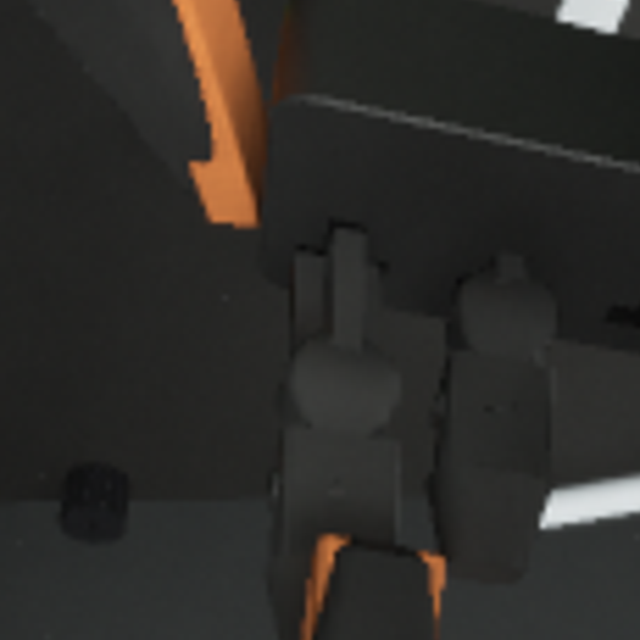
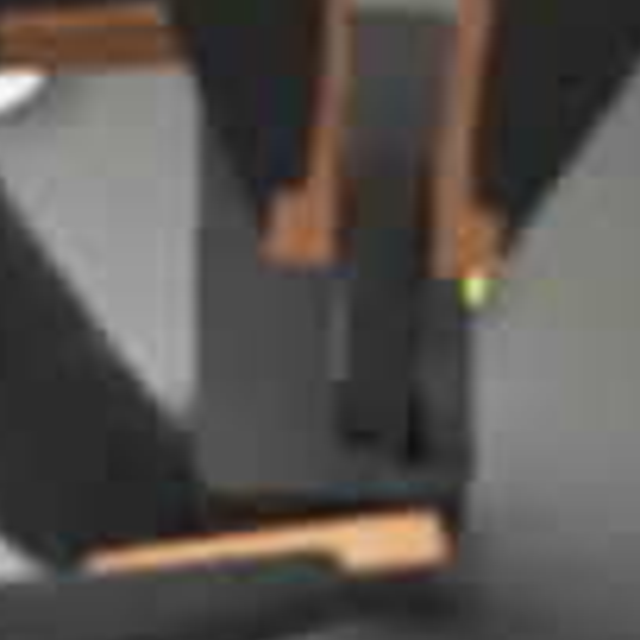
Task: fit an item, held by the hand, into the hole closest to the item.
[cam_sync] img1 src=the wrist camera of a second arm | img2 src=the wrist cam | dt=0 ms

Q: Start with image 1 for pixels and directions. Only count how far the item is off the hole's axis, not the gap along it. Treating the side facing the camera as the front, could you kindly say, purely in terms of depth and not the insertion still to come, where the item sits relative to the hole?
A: In front of it
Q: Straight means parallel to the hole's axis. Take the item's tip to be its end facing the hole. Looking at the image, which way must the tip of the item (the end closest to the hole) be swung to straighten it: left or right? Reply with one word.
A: right
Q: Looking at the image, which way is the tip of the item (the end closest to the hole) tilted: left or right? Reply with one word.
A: left
